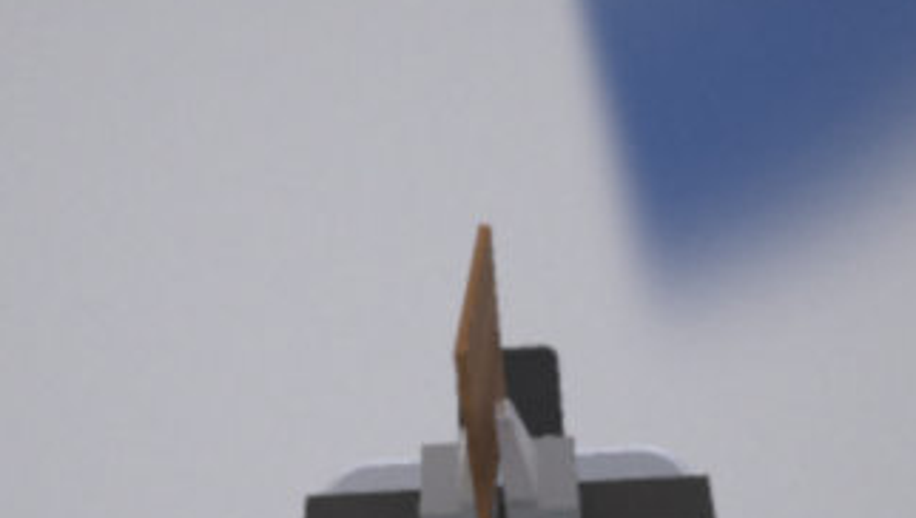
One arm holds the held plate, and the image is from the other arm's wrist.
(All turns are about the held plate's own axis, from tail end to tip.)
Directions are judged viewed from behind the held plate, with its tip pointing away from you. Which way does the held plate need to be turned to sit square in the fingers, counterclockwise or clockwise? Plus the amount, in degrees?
clockwise, 9.1°
